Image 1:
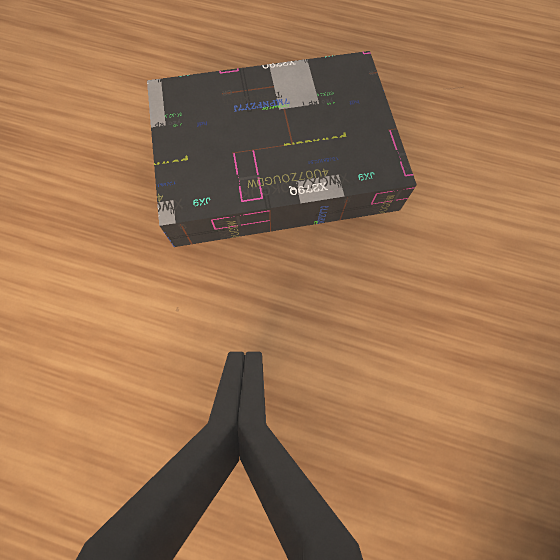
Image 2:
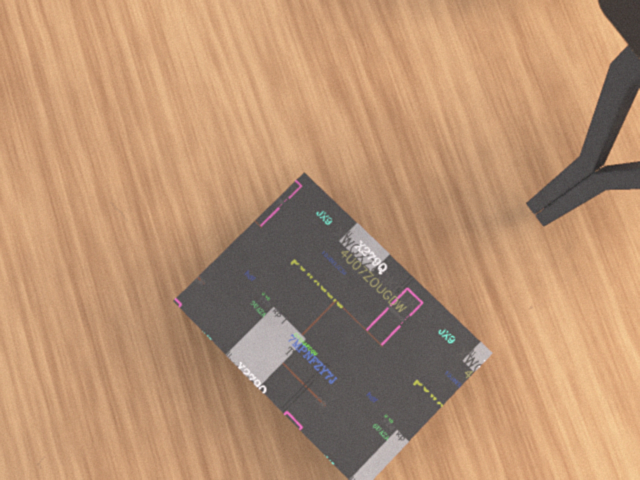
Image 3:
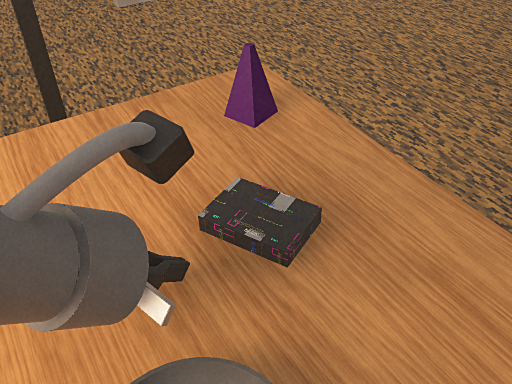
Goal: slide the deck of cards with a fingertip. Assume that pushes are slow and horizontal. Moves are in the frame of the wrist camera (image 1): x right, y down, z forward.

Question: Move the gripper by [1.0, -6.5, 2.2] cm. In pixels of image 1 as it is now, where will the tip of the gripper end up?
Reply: [278, 183]

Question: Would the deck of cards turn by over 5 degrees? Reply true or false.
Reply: false
